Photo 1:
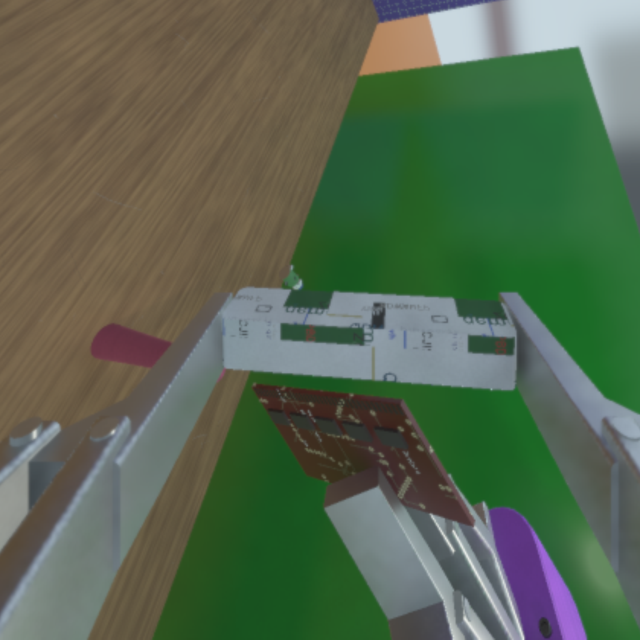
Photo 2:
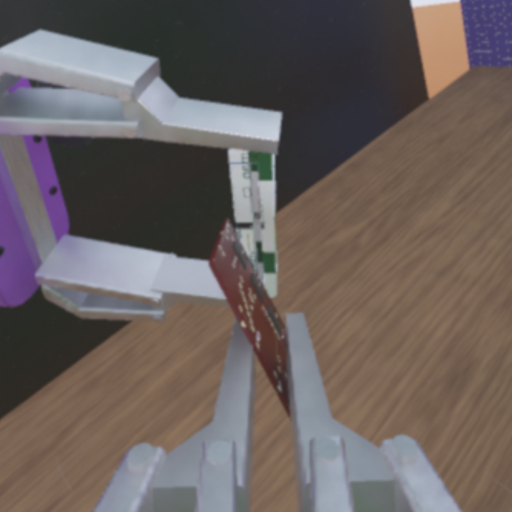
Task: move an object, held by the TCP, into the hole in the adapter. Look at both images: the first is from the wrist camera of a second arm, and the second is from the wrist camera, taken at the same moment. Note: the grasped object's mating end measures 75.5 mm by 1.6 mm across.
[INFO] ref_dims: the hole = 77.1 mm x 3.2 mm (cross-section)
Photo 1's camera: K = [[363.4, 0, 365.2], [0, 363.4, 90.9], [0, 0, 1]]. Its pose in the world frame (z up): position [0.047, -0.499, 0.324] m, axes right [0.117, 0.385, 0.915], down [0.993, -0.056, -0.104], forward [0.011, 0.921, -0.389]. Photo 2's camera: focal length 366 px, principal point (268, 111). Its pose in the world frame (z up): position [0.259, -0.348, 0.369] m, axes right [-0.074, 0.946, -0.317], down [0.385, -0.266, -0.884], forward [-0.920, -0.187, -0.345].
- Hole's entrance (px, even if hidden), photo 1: (362, 355)
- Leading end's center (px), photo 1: (314, 391)
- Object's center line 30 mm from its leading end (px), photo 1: (357, 462)
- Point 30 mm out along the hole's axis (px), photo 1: (362, 443)
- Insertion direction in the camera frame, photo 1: [-0.01, -1.00, -0.06]
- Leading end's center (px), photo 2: (269, 299)
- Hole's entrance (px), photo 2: (257, 235)
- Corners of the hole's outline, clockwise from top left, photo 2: (248, 164), (257, 164), (264, 291), (257, 291)
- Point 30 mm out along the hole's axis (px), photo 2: (252, 299)
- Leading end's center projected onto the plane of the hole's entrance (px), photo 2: (270, 261)
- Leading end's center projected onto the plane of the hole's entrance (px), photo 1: (313, 340)
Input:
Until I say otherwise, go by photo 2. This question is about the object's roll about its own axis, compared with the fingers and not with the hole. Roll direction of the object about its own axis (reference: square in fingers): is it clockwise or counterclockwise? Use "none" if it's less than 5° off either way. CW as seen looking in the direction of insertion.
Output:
Counterclockwise
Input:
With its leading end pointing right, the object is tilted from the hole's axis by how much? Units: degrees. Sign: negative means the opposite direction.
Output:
-1.0
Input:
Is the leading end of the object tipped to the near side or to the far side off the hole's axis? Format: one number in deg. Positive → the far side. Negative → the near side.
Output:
29.4
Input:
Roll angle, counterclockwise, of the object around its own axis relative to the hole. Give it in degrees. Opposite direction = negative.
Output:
26.5
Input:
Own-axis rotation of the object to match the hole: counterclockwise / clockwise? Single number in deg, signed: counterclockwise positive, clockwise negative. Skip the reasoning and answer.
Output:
-26.5
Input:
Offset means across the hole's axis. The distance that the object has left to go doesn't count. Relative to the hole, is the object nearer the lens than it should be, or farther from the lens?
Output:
Farther
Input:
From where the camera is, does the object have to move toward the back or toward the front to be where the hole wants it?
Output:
front
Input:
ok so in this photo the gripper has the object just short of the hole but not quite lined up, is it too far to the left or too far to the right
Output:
too far to the right
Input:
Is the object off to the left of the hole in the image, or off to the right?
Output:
It's off to the right.
